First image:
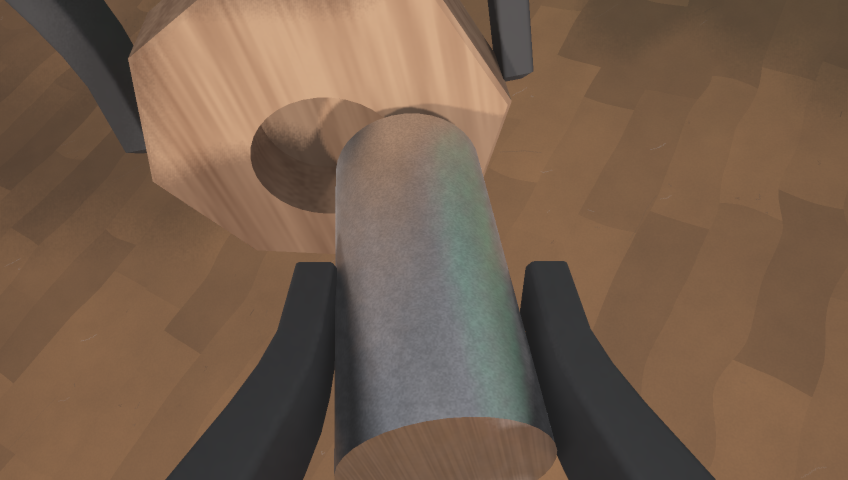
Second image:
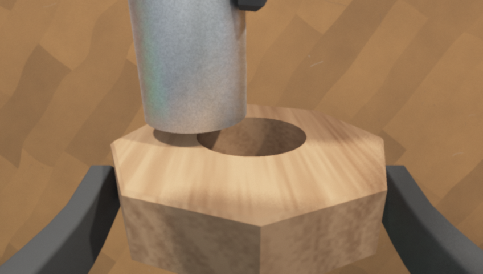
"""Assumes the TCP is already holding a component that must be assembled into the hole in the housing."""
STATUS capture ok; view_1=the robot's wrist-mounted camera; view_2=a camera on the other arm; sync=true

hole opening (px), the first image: (328, 161)
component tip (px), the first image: (408, 174)
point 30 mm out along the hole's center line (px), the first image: (327, 265)
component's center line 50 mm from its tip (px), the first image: (434, 373)
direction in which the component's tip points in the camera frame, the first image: [-0.10, -0.72, 0.69]
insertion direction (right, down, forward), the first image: [-0.10, -0.75, 0.65]
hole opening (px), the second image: (251, 134)
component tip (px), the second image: (196, 113)
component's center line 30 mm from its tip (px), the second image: (188, 11)
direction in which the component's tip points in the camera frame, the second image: [0.02, 0.91, 0.41]
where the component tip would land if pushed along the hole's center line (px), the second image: (197, 130)
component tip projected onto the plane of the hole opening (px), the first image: (406, 157)

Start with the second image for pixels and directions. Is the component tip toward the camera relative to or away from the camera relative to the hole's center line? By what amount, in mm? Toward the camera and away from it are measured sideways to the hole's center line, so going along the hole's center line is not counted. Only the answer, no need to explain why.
away, 4.1 mm

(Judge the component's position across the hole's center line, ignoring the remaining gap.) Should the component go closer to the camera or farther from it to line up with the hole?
Closer

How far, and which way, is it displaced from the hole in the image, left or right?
16.9 mm left

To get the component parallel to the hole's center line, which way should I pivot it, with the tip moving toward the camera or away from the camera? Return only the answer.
toward
